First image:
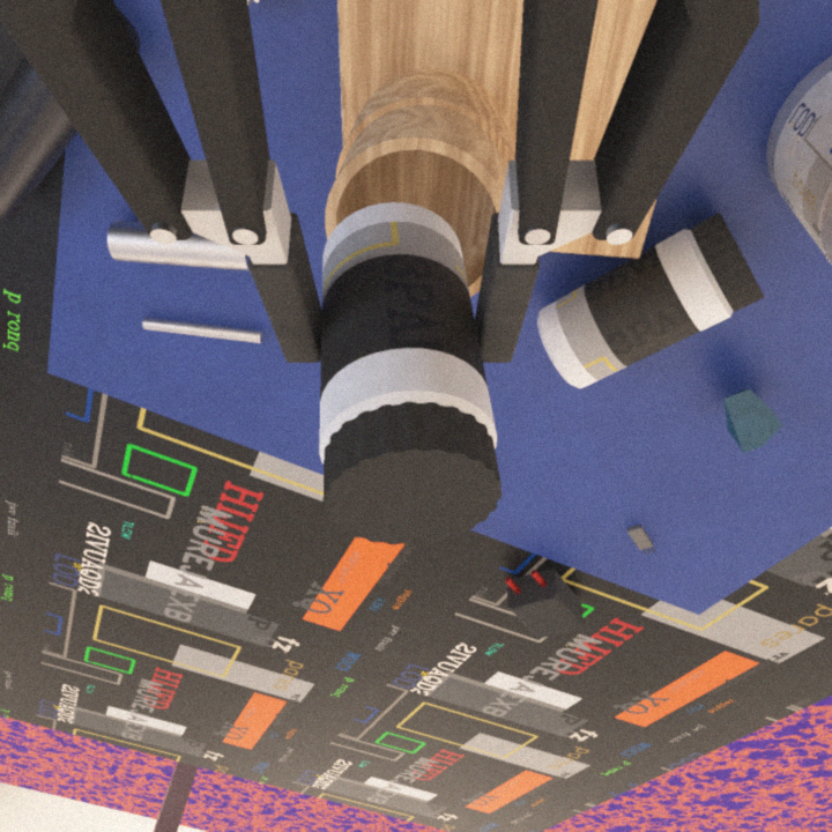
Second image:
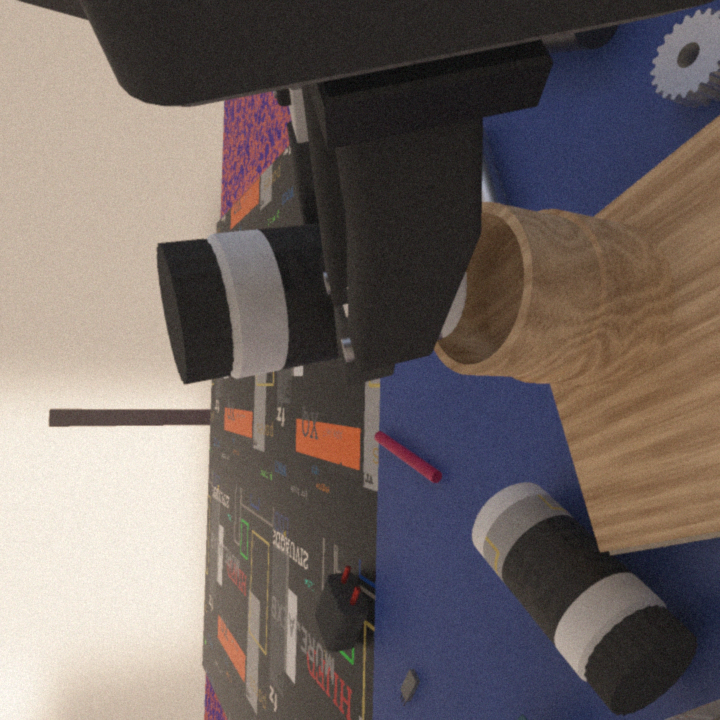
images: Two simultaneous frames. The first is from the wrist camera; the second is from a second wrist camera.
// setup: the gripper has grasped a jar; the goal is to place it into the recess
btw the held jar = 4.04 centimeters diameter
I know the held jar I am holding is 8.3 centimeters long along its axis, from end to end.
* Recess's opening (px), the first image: (416, 232)
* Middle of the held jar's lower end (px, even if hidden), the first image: (392, 259)
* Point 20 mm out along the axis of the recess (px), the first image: (409, 265)
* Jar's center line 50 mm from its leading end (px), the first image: (403, 386)
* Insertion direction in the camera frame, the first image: [0.10, -0.67, 0.74]
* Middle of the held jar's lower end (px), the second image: (434, 276)
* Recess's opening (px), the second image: (470, 289)
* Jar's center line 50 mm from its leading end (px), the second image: (287, 298)
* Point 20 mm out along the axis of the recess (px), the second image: (418, 283)
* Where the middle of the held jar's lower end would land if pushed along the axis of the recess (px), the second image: (460, 279)
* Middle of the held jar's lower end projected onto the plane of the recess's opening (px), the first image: (396, 242)

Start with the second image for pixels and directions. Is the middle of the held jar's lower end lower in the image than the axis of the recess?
No

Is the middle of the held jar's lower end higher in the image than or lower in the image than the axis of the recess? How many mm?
Higher, 3 mm

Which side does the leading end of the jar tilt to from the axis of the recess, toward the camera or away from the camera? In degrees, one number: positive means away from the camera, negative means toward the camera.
-1.1

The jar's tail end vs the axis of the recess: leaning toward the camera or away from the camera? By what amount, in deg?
Away, 1.1°

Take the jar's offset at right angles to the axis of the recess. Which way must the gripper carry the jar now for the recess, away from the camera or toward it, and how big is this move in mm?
Toward the camera, 7 mm.
